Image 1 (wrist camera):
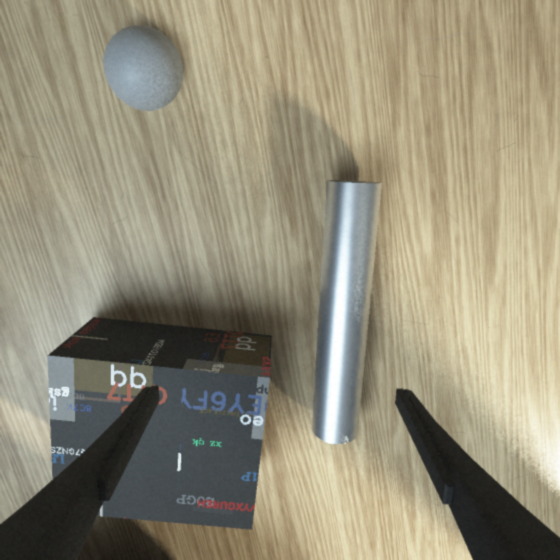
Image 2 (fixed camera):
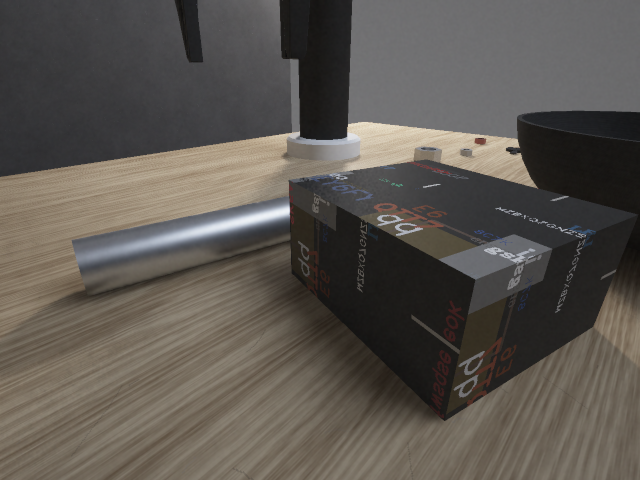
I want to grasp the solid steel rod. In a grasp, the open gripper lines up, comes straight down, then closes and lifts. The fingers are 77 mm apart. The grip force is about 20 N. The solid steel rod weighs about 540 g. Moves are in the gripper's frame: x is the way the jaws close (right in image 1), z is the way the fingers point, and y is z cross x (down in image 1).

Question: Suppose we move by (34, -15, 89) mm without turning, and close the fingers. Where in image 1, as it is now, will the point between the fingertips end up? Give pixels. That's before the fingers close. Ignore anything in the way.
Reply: (344, 278)

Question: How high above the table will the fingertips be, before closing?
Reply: 6 mm

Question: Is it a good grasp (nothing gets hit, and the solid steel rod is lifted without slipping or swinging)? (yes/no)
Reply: yes

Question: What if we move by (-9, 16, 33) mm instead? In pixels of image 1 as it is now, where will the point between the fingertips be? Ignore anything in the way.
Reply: (255, 385)

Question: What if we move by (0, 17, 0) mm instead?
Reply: (277, 439)
